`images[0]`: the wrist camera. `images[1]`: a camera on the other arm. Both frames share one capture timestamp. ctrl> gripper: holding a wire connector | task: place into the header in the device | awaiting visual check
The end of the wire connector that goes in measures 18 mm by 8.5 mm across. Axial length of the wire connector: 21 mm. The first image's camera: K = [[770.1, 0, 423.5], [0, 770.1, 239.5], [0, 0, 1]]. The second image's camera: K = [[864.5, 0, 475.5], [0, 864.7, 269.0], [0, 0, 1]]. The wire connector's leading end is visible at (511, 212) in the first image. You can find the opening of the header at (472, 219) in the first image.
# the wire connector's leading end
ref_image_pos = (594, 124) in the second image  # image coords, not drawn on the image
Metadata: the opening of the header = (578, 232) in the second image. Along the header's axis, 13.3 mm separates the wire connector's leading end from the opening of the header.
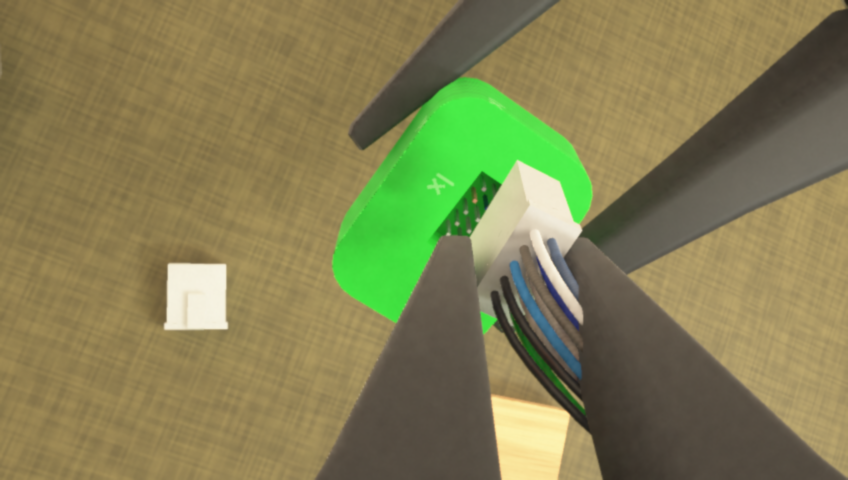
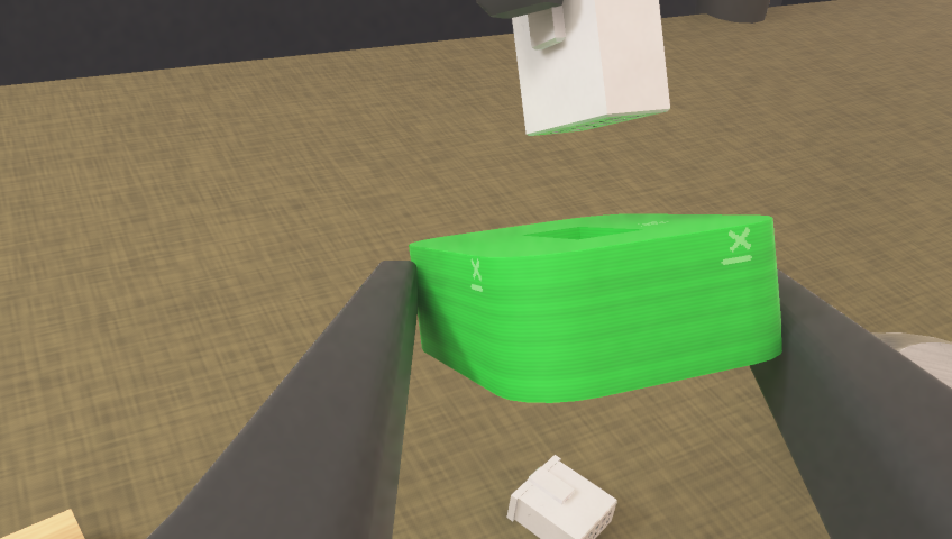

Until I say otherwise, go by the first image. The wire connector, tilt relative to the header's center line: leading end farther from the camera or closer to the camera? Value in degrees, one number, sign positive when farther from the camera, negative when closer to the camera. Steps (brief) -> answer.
Leading end at (511, 212)
20 mm back along its center line: (521, 265)
If it were straight, that would be at (523, 262)
The difference has a component of 2.1 px farther from the camera
At about 5.73 px/mm, that's 2.1 / 5.73 = 0.4 mm
Its rear end leans asin(0.4 / 20) = 1° that way, so its leading end points closer to the camera
So: -1
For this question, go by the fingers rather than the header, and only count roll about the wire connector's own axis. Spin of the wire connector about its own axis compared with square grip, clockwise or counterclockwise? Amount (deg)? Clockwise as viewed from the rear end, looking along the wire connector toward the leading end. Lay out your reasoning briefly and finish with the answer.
Across its leading end, its midline runs from (491, 201) to (532, 222)
Square in the fingers, that would run from (488, 211) to (535, 212)
So it's rolled about 27° clockwise
So: 27 deg clockwise
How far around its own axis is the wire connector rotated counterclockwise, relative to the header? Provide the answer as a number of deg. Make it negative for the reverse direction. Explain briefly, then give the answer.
Across its leading end, its midline runs from (491, 201) to (532, 222)
Matched to the header, that would run from (492, 199) to (530, 224)
So it's rolled about 7° counterclockwise
So: 7
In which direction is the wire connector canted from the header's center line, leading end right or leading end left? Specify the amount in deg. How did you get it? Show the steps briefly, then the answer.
Leading end at (511, 212)
20 mm back along its center line: (521, 265)
If it were straight, that would be at (523, 262)
The difference has a component of 2.4 px left
At about 6.51 px/mm, that's 2.4 / 6.51 = 0.4 mm
Its rear end leans asin(0.4 / 20) = 1° that way, so its leading end points right
So: 1 deg right
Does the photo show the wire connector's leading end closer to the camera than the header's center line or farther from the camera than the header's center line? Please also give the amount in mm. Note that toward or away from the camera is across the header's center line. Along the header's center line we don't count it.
6.0 mm closer
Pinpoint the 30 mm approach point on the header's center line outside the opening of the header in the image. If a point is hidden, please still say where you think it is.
(480, 293)
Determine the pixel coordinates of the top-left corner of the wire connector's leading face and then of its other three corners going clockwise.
(517, 159), (559, 181), (507, 261), (466, 241)
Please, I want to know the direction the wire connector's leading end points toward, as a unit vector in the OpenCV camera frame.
[0.02, -0.45, 0.90]
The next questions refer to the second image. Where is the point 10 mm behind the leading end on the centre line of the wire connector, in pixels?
(584, 39)
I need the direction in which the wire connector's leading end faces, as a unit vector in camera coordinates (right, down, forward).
[0.13, 0.99, 0.08]
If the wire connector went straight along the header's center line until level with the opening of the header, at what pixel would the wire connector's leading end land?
(605, 235)
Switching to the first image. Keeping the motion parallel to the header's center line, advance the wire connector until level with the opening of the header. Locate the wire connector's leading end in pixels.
(505, 185)
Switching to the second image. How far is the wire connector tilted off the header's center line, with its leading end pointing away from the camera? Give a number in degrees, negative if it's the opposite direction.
-1
